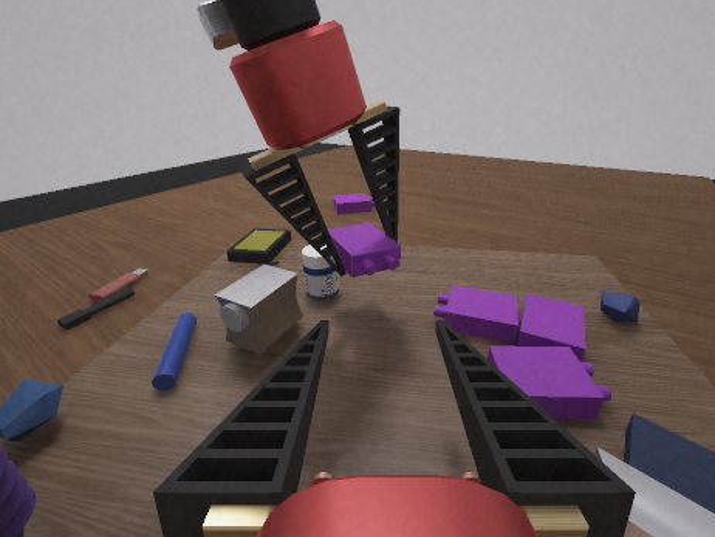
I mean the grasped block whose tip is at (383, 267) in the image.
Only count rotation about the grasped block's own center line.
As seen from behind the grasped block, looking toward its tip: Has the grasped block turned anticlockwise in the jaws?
yes
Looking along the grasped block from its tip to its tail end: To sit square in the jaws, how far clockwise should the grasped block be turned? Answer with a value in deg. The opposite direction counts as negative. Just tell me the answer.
-20
